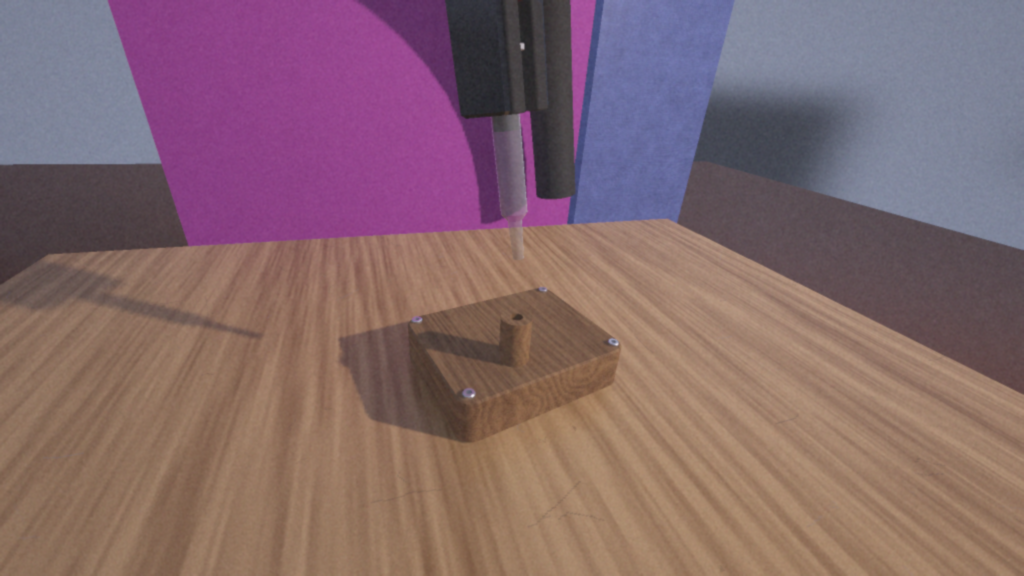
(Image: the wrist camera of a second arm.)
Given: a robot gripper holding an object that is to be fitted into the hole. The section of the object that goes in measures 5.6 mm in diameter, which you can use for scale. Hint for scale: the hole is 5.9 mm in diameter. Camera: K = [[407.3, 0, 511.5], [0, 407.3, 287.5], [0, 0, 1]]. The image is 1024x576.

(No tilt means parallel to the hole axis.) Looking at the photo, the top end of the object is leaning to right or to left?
left

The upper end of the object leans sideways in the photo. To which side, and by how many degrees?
Left, 9°

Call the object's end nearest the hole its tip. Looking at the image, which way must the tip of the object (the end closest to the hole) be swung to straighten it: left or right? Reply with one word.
left

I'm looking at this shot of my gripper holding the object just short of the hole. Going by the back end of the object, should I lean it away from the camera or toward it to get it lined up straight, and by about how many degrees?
Toward the camera, 3°

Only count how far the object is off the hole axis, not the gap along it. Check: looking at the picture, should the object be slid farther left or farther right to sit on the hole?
Farther right

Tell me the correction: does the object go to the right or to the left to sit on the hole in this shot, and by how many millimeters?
To the right, 1.2 millimeters

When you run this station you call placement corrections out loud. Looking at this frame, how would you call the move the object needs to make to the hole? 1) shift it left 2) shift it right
2
